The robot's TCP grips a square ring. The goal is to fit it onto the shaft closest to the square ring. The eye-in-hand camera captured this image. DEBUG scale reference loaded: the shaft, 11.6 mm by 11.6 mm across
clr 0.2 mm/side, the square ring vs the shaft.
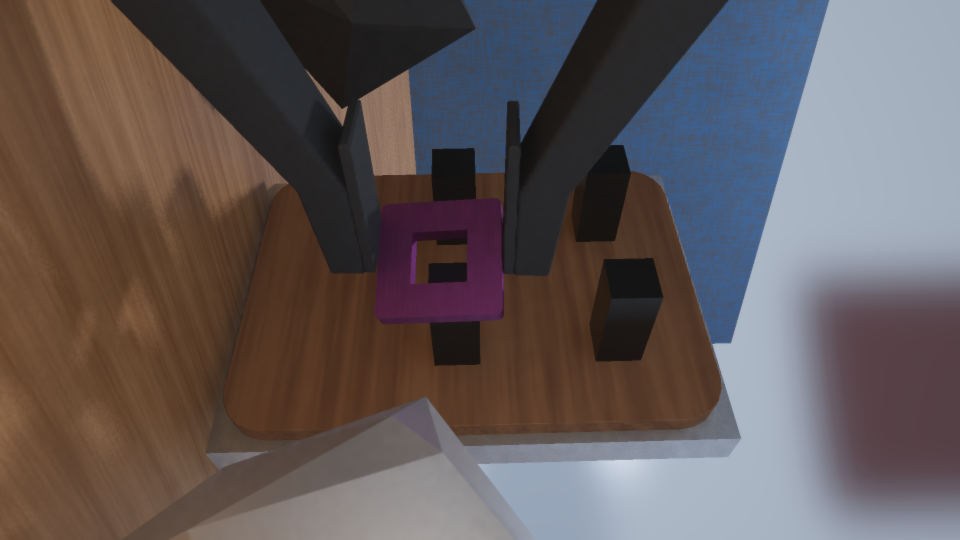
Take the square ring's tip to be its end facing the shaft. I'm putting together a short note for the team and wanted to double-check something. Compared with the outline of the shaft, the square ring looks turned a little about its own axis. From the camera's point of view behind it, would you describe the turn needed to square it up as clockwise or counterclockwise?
Counterclockwise
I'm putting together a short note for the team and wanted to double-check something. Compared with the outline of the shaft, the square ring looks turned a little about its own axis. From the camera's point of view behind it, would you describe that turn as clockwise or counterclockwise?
Clockwise
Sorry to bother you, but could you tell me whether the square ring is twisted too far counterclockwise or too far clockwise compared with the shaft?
Clockwise
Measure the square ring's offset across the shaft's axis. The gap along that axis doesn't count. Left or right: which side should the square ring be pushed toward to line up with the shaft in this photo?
right
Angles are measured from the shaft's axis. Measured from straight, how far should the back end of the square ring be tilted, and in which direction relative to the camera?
17°, away from the camera
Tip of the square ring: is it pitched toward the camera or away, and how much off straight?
Away, 17°
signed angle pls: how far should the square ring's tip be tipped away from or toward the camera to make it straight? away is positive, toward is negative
-17°
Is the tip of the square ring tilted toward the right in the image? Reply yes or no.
yes
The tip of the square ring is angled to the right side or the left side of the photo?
It is angled to the right side.
